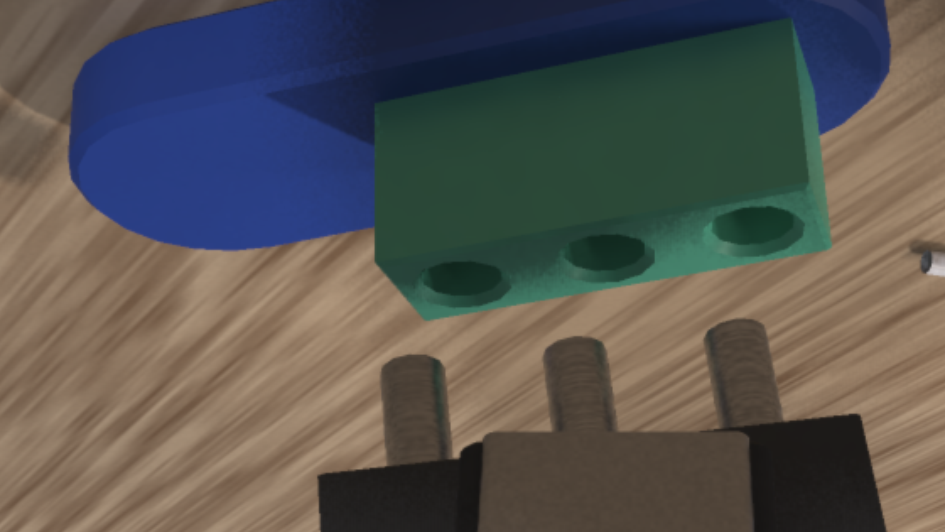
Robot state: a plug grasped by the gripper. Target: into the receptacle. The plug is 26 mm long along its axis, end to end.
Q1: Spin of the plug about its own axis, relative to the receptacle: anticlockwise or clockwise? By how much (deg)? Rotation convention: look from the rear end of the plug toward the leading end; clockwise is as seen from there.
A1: 16° clockwise
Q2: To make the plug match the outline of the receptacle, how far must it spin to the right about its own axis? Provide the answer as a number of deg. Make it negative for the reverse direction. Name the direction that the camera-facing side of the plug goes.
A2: -16
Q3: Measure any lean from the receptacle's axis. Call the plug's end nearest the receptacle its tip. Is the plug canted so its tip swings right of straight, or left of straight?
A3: Left
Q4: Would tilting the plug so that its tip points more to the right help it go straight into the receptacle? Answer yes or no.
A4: yes
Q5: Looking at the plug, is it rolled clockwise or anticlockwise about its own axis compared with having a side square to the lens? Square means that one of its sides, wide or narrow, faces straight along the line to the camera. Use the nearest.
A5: Clockwise
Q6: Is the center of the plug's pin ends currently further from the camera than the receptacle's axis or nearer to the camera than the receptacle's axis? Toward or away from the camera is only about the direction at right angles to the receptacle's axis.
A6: Nearer
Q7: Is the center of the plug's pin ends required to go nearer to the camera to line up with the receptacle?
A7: No
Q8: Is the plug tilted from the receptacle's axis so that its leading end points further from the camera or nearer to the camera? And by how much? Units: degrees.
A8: 7° further
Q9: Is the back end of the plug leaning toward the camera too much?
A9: Yes
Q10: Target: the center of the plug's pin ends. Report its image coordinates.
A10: (574, 353)
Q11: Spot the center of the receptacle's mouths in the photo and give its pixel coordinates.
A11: (605, 259)
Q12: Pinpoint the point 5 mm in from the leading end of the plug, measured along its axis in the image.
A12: (582, 411)
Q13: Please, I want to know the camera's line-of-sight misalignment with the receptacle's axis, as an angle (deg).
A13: 61
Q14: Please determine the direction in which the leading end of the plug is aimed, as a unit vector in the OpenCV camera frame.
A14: [-0.13, -0.86, 0.50]
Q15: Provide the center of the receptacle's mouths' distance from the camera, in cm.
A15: 14.4 cm
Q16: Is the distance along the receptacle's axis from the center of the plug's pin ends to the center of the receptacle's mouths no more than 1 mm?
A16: No
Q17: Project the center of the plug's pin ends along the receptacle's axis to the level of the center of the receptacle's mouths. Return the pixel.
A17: (568, 226)
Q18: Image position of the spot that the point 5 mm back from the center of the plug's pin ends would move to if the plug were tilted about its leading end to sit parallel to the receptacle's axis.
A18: (577, 415)
